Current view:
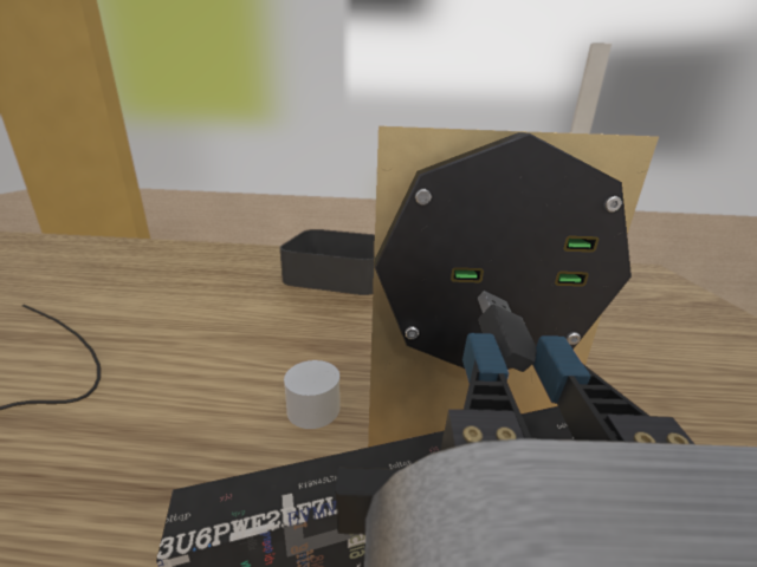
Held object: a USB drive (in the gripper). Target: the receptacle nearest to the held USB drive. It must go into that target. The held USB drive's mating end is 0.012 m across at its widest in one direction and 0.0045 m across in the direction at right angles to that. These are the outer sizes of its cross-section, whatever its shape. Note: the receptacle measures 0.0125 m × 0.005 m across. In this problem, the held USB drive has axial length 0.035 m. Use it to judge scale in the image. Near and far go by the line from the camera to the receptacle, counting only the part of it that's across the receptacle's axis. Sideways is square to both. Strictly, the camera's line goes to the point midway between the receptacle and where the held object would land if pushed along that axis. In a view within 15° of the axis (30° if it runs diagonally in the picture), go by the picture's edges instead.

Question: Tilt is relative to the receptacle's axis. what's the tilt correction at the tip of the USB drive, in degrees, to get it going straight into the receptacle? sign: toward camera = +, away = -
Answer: -9°
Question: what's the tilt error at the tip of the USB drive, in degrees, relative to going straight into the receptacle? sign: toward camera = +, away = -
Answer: +9°
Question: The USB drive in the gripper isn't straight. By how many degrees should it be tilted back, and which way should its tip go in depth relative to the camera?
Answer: 9°, tip away from the camera
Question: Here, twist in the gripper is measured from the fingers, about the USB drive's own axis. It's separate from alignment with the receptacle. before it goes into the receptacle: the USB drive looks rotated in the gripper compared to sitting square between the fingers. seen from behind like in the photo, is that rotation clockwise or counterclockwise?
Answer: clockwise
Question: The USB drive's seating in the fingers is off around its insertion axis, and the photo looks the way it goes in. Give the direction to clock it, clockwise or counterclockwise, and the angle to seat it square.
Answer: counterclockwise, 26°
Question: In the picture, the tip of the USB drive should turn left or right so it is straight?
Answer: left
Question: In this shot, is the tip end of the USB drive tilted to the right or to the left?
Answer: It's tilted to the right.
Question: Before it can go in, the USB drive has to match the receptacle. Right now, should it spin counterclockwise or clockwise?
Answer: counterclockwise
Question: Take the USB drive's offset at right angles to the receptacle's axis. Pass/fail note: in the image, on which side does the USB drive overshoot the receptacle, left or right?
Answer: Right
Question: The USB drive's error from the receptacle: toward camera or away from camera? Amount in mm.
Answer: Away from camera, 5 mm.
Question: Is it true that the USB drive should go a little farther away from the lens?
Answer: No
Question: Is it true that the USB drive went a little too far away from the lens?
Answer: Yes
